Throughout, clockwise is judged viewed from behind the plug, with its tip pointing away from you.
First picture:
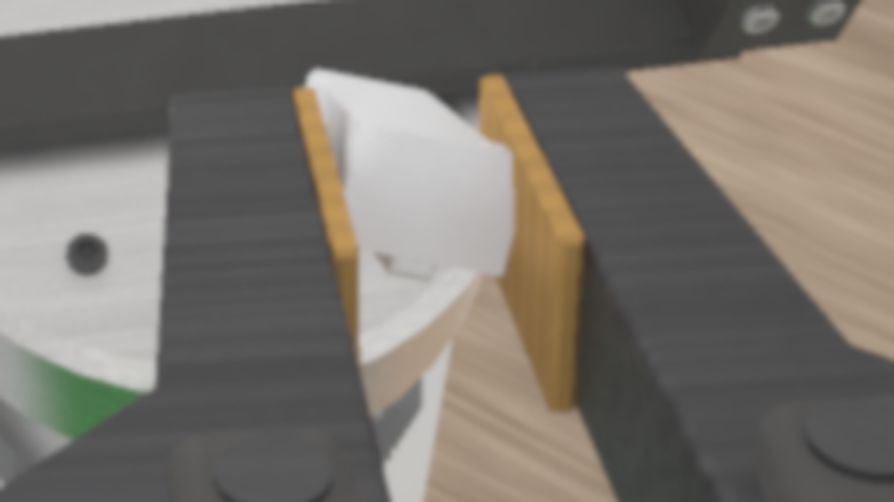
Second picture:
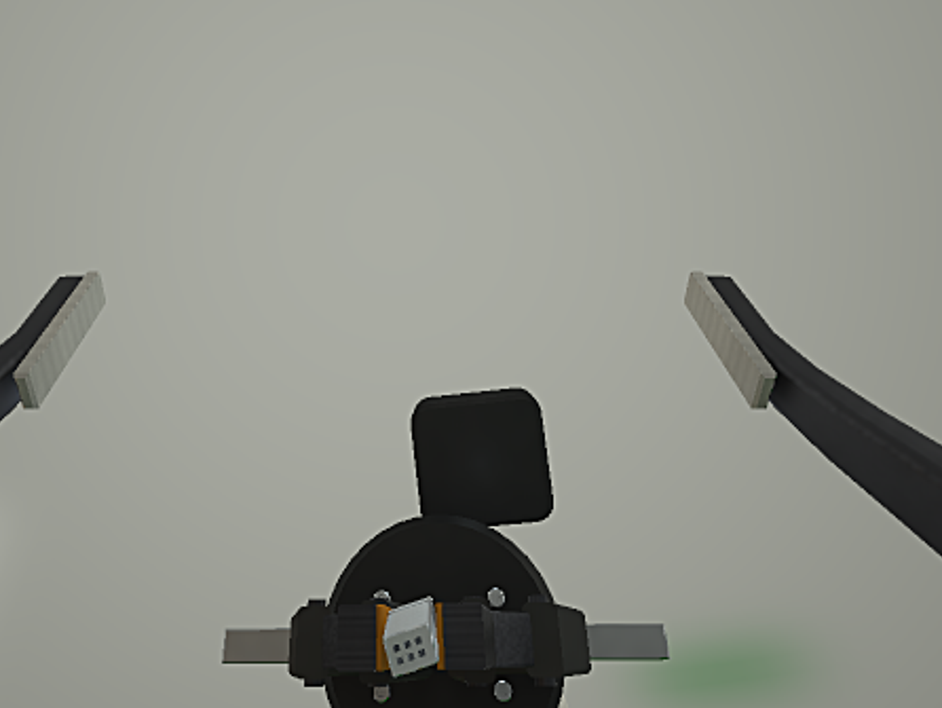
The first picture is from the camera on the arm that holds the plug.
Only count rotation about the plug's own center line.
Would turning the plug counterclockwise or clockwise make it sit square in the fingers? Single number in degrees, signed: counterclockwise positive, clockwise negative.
16
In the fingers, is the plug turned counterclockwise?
no
